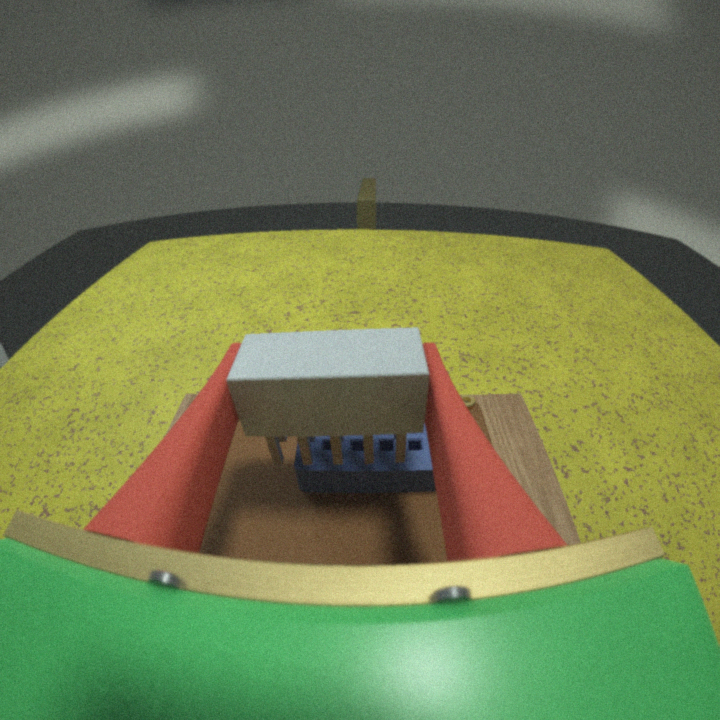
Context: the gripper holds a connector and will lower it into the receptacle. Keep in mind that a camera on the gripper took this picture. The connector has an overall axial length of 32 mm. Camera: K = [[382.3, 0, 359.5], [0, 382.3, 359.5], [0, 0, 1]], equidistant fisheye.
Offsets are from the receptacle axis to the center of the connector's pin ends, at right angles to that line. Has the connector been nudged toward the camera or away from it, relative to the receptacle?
Toward it

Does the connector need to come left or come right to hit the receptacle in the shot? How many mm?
Right, 13.1 mm

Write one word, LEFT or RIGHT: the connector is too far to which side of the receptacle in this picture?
LEFT

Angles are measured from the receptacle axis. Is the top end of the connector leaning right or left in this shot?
Left.
